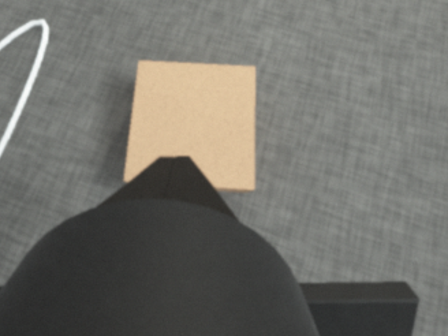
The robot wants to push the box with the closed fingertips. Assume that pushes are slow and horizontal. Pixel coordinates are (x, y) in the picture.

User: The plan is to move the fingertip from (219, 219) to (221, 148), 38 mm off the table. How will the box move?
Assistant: It slides, and turns counterclockwise by about 15° (seen from above).
